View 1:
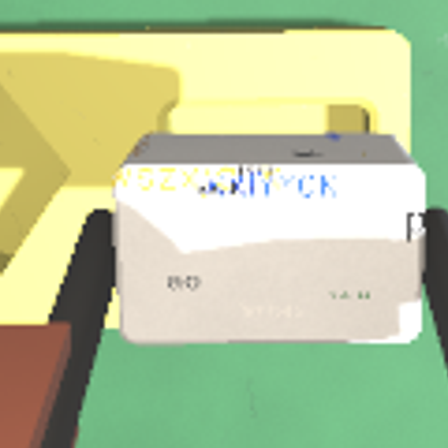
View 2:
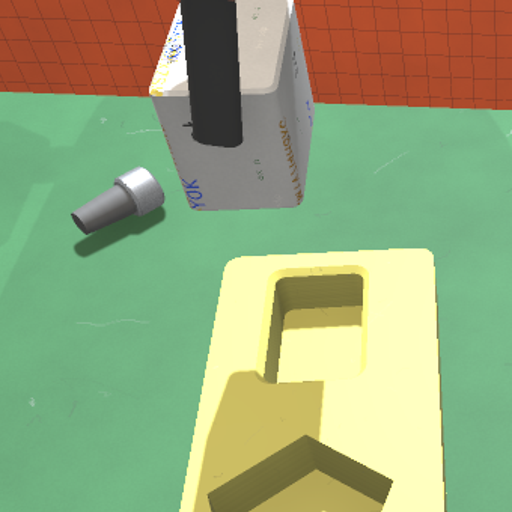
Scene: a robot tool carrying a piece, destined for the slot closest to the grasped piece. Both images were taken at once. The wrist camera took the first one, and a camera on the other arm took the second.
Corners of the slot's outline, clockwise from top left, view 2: x=274, y=272, x=363, y=268, x=359, y=373, x=261, y=379
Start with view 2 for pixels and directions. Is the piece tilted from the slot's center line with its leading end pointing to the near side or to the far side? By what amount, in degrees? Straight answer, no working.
0°
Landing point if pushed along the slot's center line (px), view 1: x=269, y=149
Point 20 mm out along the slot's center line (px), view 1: x=269, y=186
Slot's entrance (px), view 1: x=269, y=169
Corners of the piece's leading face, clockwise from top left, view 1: x=142, y=136, x=395, y=135, x=392, y=278, x=146, y=279
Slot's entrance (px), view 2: x=315, y=320
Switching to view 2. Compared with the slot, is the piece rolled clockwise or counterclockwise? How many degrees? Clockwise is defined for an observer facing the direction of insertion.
1° clockwise
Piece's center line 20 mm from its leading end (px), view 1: x=269, y=237
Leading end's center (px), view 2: x=256, y=156
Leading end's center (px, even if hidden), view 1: x=269, y=208
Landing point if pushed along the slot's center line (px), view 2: x=300, y=321
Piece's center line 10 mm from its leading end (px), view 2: x=247, y=122
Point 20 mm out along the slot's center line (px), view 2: x=302, y=272
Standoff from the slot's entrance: 59.6 mm
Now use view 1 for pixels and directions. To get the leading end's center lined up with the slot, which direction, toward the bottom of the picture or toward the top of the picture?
Down
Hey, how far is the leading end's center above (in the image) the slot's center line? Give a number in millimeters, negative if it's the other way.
+4.4
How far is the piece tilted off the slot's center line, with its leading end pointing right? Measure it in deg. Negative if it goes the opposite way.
0
